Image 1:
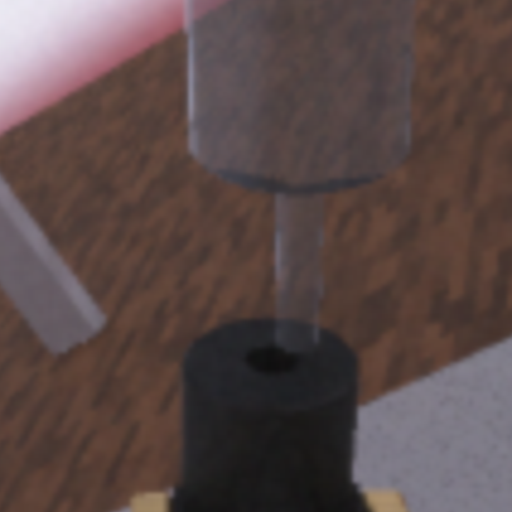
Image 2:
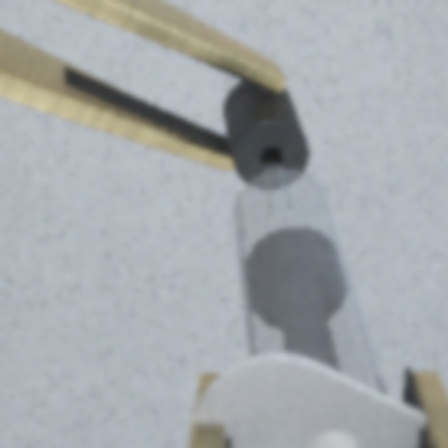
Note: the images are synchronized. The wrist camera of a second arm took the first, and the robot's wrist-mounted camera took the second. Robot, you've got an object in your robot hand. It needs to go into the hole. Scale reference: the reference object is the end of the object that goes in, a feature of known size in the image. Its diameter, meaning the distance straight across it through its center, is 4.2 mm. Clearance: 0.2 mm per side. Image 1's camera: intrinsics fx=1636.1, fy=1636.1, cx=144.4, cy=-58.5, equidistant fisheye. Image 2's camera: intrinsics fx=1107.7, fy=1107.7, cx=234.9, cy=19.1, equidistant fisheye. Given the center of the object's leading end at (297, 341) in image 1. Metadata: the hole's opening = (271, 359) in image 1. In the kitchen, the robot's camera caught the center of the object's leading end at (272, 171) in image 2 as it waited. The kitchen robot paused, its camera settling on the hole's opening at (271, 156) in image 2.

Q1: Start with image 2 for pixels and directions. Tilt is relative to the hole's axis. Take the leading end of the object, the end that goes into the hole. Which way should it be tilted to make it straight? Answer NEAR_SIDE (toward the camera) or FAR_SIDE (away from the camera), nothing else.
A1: NEAR_SIDE
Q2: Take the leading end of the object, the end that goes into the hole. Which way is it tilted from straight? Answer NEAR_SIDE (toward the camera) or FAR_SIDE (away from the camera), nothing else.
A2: FAR_SIDE
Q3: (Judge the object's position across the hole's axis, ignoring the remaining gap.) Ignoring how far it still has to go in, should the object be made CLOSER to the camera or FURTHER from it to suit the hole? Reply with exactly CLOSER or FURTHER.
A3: CLOSER
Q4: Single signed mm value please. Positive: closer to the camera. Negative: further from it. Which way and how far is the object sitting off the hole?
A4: -2.7
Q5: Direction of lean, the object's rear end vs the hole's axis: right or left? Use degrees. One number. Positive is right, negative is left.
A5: -1
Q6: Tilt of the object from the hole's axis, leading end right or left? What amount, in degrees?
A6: Right, 1°
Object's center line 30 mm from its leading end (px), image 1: (300, 19)
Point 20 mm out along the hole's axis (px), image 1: (279, 144)
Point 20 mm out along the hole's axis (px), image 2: (285, 206)
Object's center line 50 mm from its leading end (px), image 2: (299, 299)
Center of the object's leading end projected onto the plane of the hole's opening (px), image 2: (272, 169)
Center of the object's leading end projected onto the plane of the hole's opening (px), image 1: (297, 350)
